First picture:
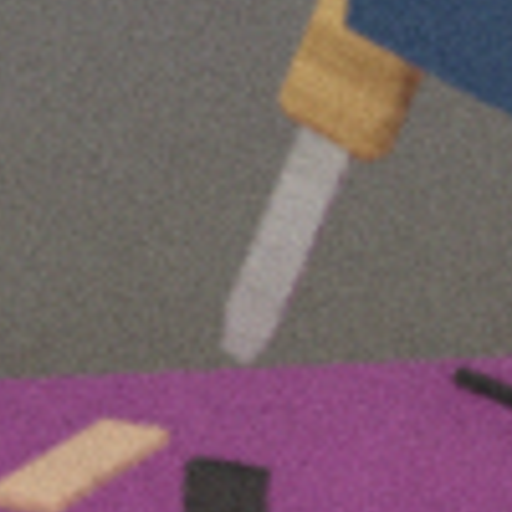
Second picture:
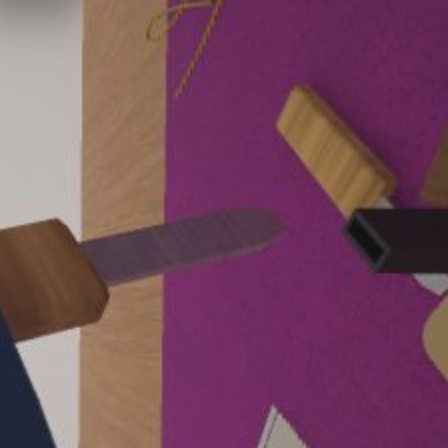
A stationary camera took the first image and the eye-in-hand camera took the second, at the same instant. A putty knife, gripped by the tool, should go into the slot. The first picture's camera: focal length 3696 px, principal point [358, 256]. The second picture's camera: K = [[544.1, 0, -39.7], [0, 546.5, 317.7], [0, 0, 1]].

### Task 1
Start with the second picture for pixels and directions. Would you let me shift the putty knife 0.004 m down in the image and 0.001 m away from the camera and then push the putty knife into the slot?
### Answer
No. Swing the putty knife's tail end 11 degrees up in the image and 16 degrees away from the camera, pivoting on its tip. Turn it 8 degrees counterclockwise, as seen from its tail end. Then make that move, and push it straight in.
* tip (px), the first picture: [236, 356]
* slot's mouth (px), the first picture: [227, 465]
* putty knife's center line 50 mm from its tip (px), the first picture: [336, 119]
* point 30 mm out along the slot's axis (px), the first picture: [237, 309]
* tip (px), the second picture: [278, 221]
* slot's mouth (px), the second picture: [364, 239]
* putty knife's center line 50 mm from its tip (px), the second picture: [68, 270]
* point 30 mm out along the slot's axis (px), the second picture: [226, 239]
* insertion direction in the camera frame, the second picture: [1.00, 0.00, 0.00]
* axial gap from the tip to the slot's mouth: 0.020 m
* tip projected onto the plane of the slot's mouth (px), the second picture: [371, 221]
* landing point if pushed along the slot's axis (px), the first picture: [230, 459]
